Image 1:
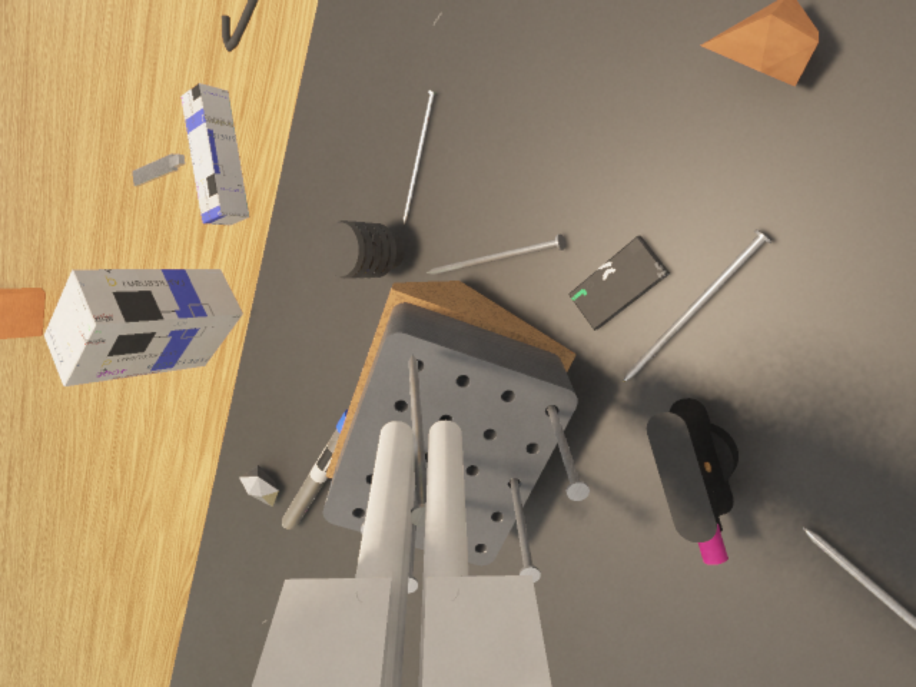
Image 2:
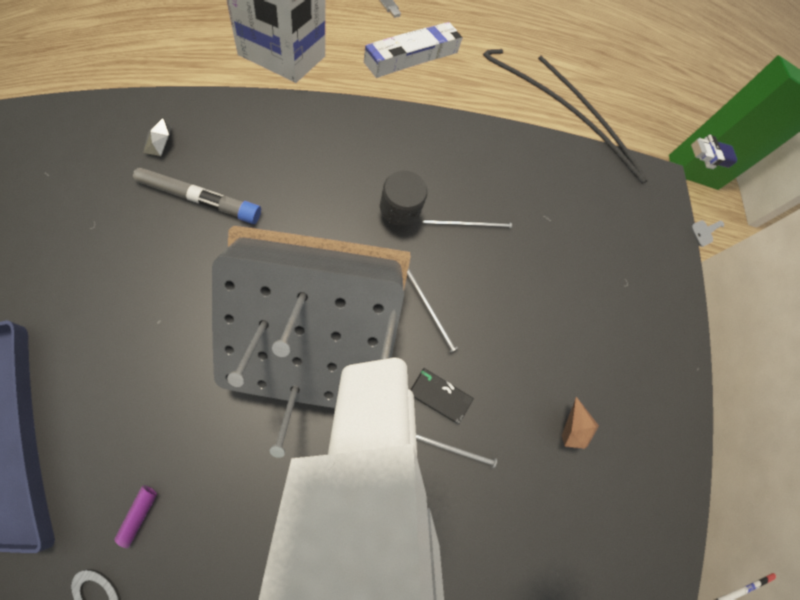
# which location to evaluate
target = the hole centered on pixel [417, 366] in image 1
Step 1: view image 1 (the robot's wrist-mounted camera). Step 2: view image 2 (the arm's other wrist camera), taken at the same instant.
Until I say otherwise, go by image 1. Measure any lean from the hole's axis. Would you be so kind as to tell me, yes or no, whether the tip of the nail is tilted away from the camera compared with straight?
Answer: No

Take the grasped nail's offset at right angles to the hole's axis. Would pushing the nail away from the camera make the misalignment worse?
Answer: No

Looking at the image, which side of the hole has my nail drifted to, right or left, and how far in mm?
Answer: Left, 2 mm

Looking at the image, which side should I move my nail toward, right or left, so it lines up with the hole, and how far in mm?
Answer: Right, 2 mm

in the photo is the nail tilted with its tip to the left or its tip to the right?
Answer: left

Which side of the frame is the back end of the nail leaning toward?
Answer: Right

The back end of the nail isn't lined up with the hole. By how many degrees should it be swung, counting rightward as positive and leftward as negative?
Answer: -6°
